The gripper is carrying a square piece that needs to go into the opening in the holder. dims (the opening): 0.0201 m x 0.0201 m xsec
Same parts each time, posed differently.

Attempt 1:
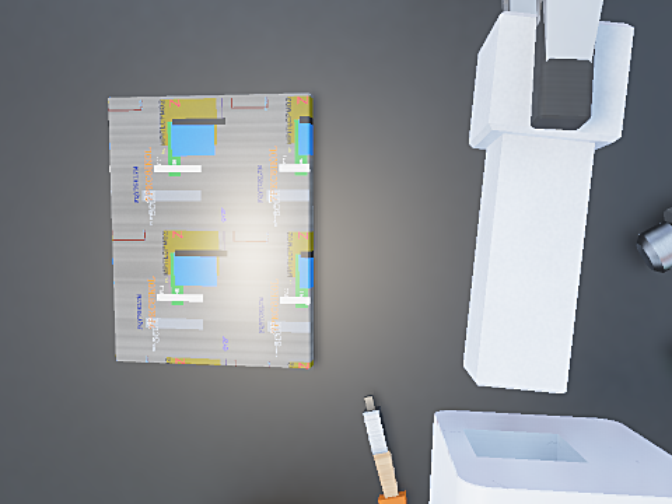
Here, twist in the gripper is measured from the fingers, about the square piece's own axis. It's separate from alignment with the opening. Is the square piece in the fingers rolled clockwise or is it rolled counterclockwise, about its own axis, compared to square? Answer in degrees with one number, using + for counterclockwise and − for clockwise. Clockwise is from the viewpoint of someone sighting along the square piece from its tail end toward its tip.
4

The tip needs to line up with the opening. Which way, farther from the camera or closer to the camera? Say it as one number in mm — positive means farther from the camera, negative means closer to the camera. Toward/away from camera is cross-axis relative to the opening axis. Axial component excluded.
-8.1

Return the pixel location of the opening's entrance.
(520, 444)

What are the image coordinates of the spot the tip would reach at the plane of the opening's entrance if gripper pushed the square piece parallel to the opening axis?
(508, 433)

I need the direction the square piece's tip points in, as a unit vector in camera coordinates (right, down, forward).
[-0.10, 0.99, 0.05]

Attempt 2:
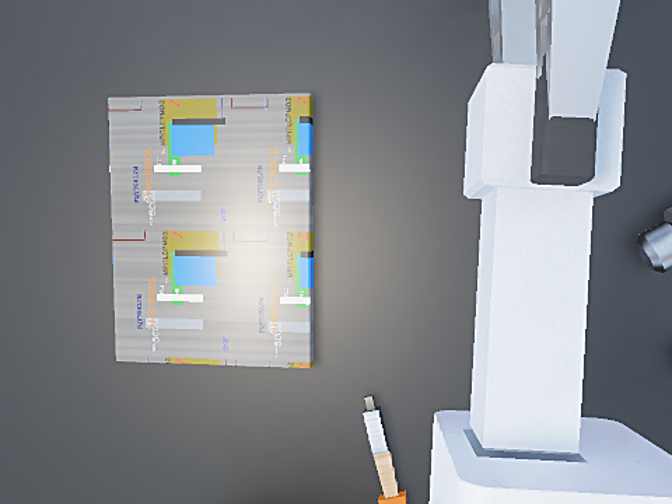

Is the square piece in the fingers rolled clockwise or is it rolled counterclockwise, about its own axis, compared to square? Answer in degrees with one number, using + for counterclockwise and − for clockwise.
0

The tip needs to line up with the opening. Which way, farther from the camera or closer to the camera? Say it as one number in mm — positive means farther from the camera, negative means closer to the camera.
-2.3

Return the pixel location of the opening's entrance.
(520, 444)

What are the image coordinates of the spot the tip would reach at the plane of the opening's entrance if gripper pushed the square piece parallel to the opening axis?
(520, 441)

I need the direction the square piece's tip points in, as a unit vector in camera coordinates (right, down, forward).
[-0.05, 1.00, 0.01]

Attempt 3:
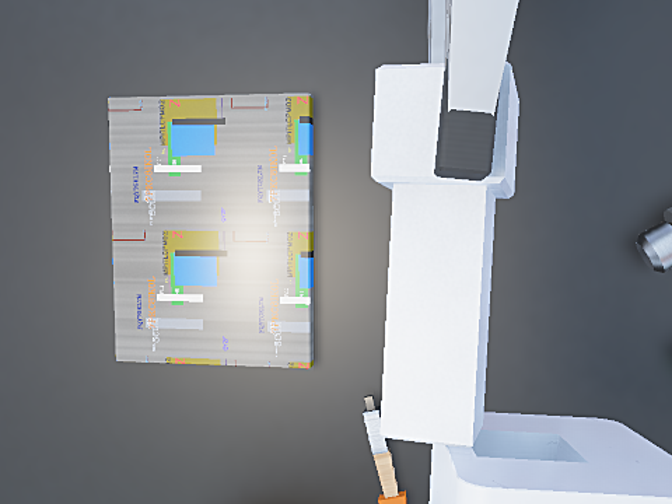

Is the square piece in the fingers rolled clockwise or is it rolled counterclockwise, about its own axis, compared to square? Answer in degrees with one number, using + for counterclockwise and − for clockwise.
-15

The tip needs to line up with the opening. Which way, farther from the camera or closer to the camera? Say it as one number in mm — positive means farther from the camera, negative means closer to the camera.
-1.3

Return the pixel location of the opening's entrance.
(520, 444)

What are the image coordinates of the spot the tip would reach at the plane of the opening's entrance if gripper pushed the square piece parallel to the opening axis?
(433, 434)

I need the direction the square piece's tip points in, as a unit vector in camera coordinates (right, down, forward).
[-0.05, 1.00, 0.01]

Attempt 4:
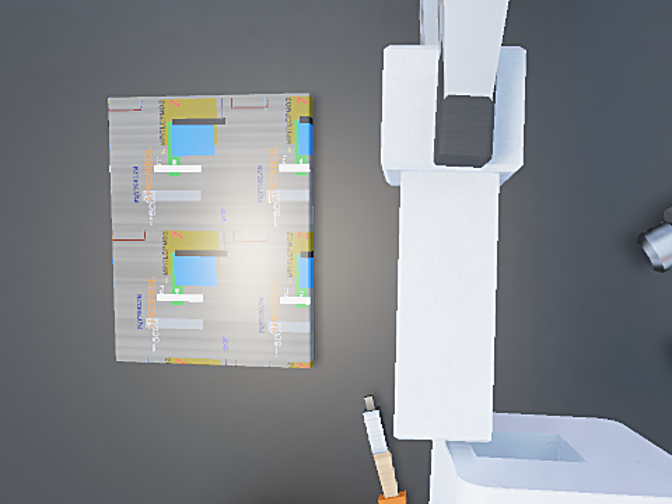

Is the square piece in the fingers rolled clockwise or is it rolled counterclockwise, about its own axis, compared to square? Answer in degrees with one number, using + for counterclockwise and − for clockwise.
-3

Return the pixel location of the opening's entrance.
(520, 444)

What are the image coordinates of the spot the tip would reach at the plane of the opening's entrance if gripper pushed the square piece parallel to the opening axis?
(439, 440)

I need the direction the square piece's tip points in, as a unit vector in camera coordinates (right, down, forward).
[-0.03, 1.00, 0.01]

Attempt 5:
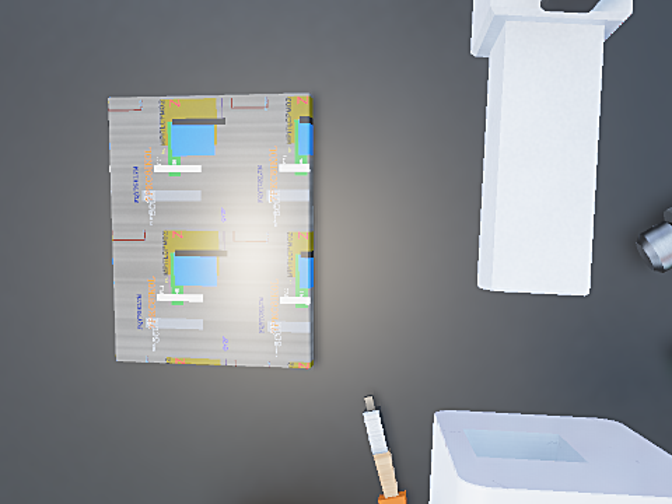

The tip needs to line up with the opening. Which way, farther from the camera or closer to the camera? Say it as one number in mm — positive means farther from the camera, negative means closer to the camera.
0.0

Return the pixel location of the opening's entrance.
(520, 444)

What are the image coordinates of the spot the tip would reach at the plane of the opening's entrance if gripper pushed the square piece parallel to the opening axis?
(520, 444)

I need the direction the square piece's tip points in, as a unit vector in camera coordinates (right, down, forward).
[-0.05, 1.00, 0.01]

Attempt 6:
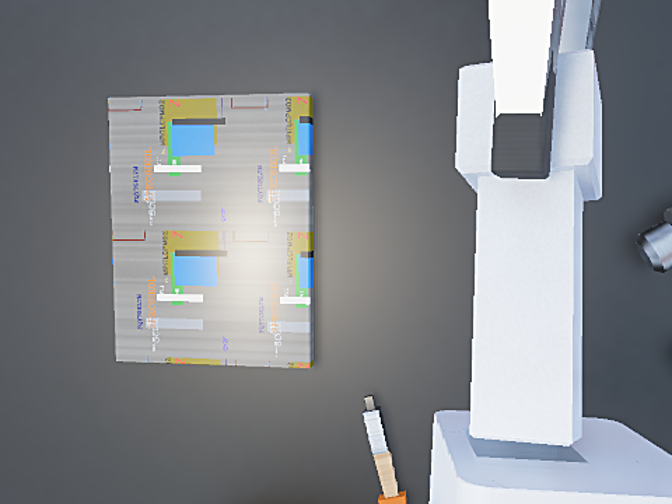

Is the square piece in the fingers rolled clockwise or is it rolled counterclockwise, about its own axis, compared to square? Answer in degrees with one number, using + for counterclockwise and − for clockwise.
0

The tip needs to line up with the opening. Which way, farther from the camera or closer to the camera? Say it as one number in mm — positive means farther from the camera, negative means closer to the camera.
5.1

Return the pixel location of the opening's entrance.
(520, 444)

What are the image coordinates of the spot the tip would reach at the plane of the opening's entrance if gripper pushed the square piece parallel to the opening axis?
(526, 452)

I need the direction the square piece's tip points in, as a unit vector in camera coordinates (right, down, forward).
[-0.06, 0.99, -0.16]

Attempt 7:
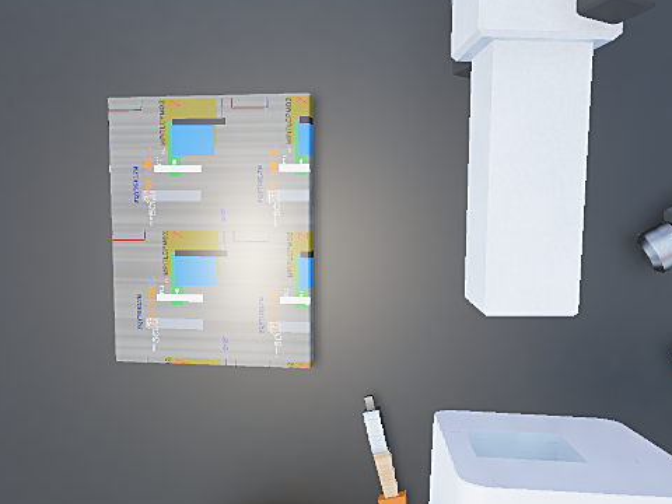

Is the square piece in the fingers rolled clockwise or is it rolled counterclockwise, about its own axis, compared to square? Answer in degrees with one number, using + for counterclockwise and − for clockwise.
-21

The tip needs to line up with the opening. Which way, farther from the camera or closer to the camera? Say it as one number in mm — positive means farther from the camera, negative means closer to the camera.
-1.9

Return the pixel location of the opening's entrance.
(520, 444)

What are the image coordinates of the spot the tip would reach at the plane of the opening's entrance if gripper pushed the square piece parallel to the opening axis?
(510, 440)

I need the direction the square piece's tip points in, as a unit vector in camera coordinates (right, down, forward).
[-0.01, 0.99, 0.15]

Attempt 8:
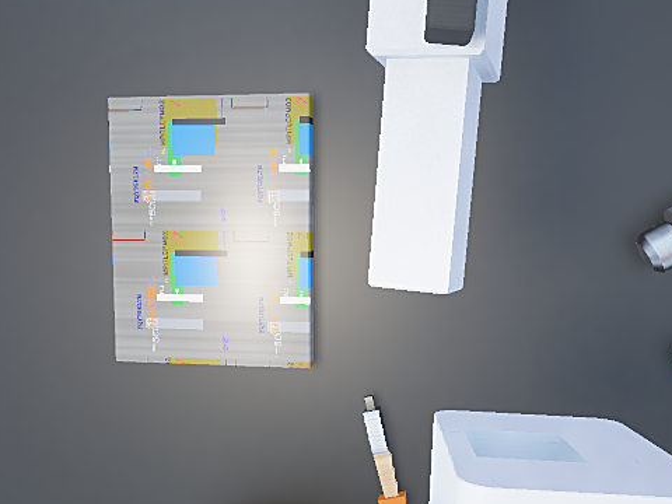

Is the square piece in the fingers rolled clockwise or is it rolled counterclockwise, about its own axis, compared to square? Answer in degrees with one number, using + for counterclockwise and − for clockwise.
-17

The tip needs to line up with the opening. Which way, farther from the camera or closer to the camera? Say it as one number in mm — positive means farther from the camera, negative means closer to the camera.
-17.5

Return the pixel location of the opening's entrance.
(520, 444)

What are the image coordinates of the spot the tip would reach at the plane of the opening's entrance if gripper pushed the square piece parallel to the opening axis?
(410, 414)

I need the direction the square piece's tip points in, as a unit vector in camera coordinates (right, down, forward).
[-0.08, 0.99, 0.06]
